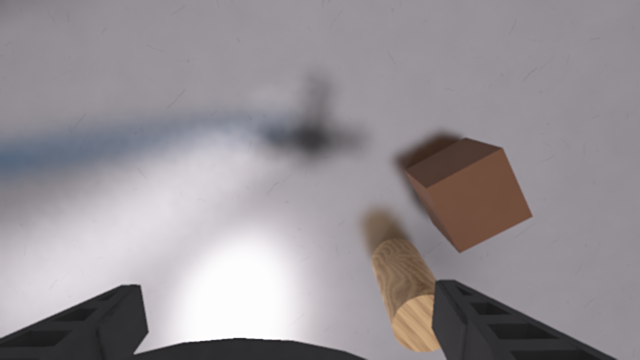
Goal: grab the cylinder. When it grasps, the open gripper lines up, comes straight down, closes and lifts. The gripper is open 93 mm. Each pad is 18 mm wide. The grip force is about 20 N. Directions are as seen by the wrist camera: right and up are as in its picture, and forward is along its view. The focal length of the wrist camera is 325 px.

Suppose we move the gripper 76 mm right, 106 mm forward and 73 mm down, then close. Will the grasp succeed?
No.

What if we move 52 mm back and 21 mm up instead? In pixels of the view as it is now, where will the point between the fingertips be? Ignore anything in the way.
(259, 300)

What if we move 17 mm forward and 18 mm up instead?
(294, 241)

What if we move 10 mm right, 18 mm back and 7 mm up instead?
(319, 307)

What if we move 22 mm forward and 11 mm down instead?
(294, 312)
